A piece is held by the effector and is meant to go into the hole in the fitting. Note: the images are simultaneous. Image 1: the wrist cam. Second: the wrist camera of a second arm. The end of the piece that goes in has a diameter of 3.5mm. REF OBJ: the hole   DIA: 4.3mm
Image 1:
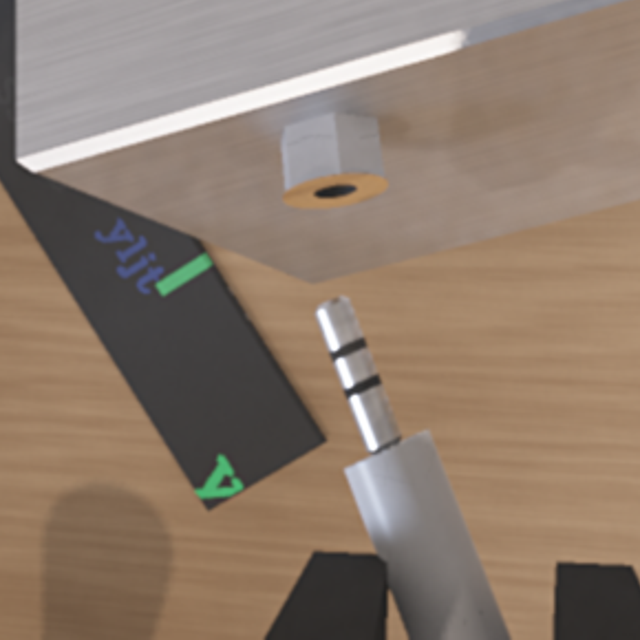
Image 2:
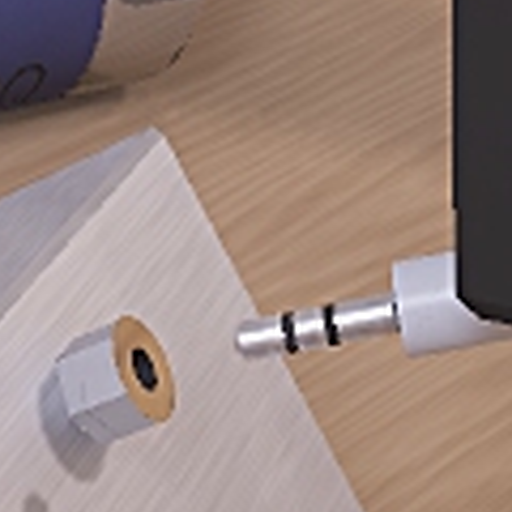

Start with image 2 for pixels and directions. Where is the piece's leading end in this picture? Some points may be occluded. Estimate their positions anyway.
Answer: (237, 343)
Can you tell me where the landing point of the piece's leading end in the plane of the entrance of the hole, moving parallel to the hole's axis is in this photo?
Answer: (139, 382)
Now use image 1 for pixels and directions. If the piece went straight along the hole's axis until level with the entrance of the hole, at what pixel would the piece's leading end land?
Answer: (318, 197)
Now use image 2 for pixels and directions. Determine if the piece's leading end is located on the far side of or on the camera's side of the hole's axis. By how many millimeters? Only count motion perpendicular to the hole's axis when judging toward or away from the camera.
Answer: 1.8 mm to the camera's side
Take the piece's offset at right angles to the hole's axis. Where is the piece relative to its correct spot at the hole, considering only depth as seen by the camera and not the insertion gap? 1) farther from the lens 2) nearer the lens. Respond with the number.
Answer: 2
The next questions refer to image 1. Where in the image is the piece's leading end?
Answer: (329, 301)
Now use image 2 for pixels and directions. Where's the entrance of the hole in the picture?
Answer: (143, 369)
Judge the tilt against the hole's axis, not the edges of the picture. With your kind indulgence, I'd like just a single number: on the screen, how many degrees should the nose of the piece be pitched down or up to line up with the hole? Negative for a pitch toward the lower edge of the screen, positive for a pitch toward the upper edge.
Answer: -11°
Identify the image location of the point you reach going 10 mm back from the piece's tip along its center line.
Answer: (354, 320)
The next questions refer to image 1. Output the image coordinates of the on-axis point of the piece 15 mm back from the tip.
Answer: (391, 460)
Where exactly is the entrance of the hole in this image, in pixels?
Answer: (335, 191)
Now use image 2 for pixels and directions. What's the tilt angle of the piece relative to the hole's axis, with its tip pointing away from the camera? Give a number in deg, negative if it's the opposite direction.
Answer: -14
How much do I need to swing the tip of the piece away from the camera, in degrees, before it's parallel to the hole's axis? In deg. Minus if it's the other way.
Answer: 14
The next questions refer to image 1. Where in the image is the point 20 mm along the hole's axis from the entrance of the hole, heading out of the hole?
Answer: (359, 408)
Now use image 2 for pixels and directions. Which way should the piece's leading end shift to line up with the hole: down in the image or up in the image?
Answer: up
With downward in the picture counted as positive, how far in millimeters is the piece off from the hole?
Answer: +1.0 mm
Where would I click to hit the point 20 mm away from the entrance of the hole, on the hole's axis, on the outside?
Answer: (344, 287)
